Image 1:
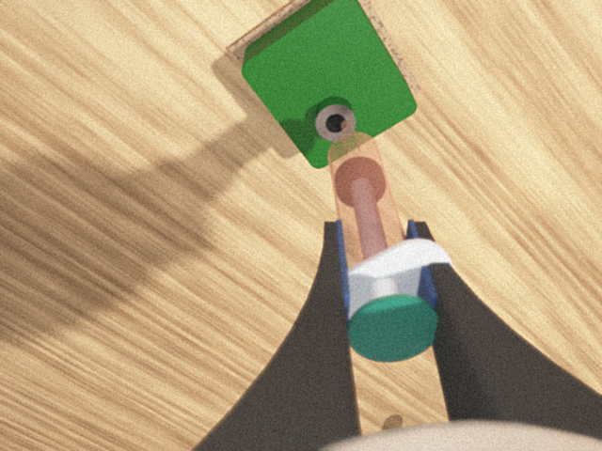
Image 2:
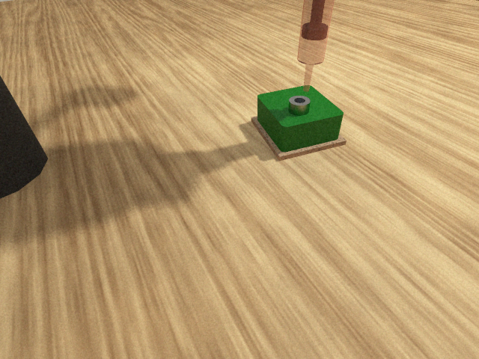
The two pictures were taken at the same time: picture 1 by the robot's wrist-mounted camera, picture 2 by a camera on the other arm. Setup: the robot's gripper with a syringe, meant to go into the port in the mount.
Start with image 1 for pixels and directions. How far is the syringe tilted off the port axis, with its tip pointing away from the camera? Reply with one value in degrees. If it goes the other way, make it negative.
-2.2

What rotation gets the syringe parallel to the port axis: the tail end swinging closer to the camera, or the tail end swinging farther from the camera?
Closer

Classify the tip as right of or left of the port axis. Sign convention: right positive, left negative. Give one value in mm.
4.2

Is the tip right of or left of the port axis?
Right

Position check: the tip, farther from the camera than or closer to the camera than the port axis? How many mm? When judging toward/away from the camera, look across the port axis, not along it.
2.0 mm closer

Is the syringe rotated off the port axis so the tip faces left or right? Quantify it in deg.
0.9° left

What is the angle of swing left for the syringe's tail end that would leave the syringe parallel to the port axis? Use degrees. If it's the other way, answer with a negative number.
0.9

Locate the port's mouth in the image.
(335, 123)

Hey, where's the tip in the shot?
(346, 124)

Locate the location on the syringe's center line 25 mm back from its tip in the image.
(354, 156)

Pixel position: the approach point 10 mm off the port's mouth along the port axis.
(337, 134)

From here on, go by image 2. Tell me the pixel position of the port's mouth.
(299, 100)

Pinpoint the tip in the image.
(306, 90)

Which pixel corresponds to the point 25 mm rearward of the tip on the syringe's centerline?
(310, 57)

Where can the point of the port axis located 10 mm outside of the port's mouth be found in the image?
(300, 88)

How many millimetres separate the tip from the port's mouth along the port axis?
7.3 mm

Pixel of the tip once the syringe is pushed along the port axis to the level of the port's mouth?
(304, 99)

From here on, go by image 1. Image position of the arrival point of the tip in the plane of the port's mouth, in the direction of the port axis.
(345, 117)

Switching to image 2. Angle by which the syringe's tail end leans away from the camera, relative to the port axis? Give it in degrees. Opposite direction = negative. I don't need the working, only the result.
-2.1

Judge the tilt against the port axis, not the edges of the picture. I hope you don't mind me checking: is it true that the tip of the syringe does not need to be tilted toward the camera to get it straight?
No
